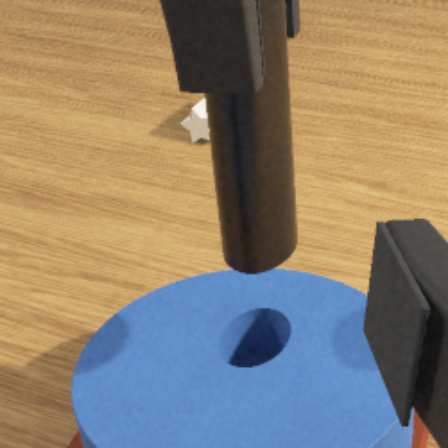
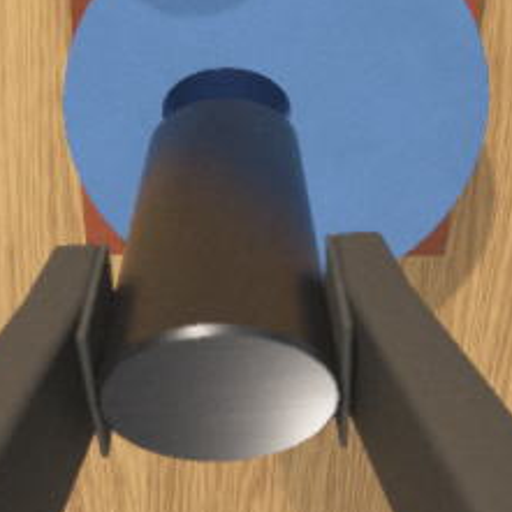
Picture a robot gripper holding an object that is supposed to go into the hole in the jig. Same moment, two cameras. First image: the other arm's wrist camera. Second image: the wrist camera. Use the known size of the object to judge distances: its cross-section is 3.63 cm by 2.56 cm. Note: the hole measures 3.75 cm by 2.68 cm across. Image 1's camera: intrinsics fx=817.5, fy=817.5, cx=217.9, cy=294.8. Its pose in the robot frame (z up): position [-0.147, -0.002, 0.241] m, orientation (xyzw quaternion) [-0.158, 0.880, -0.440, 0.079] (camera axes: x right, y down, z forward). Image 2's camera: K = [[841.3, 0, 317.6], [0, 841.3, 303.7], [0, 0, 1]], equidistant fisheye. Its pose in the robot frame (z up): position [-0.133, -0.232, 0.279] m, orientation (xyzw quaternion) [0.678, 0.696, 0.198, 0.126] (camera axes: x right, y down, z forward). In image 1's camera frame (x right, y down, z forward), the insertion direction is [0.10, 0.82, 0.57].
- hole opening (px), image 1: [254, 336]
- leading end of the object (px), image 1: [260, 247]
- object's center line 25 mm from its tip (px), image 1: [255, 184]
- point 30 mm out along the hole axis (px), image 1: [248, 271]
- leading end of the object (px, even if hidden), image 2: [223, 146]
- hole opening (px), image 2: [226, 111]
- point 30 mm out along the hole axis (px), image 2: [225, 150]
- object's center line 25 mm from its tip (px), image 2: [222, 189]
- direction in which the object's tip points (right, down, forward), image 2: [-0.09, -0.54, 0.84]
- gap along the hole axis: 41 mm
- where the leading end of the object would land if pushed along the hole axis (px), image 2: [225, 93]
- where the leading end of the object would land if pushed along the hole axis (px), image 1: [268, 337]

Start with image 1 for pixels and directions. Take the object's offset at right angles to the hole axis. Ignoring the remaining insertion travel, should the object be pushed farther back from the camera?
Yes.

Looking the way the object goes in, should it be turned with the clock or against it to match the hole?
With it

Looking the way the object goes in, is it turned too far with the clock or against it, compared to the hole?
Against it

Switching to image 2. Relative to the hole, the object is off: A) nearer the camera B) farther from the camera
A

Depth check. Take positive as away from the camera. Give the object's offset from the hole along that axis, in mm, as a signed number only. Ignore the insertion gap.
-5
